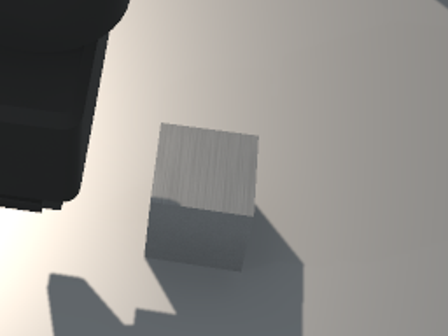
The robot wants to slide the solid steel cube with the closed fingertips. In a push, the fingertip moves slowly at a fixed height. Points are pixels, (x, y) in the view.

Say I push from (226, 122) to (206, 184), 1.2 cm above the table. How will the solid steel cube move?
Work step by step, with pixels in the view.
In the view, it goes mostly down.
The center of mass is at (200, 197). Projected to the push's height, it's at (198, 210).
The push's line passes through the center of mass.
Pushing down, through the center of mass, slides it with almost no turn.
Answer: It slides along with almost no turn.
